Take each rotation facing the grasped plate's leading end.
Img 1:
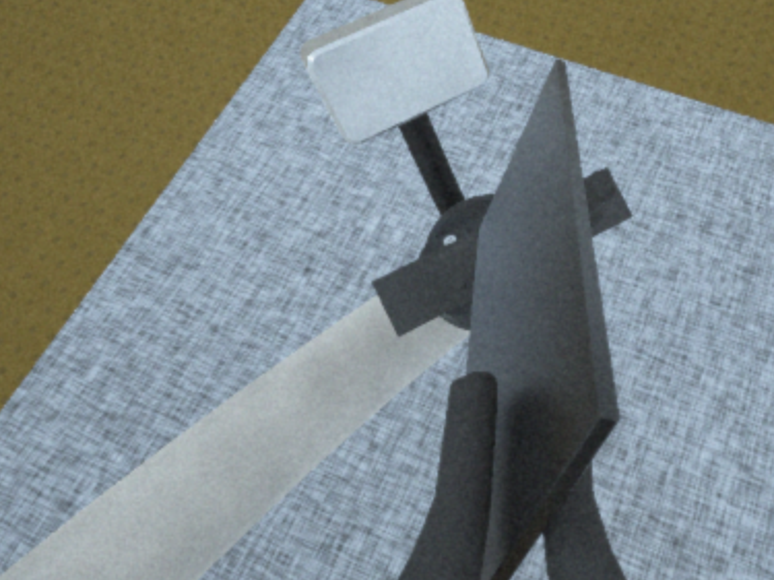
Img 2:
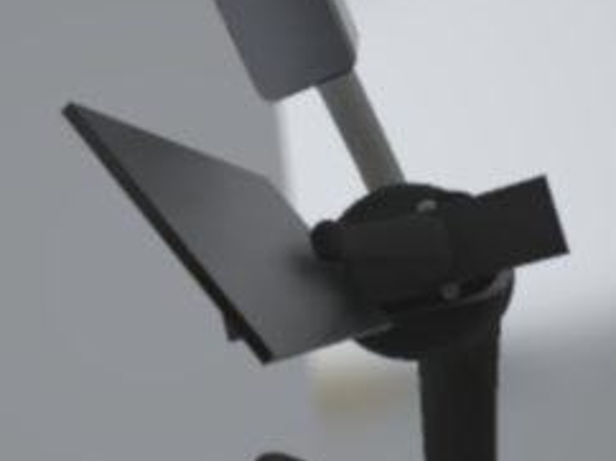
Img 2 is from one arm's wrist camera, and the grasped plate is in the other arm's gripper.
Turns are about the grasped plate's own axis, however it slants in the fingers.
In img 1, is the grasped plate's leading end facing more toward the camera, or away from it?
Away

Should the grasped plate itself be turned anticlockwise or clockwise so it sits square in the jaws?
Clockwise

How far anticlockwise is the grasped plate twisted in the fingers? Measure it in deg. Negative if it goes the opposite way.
25
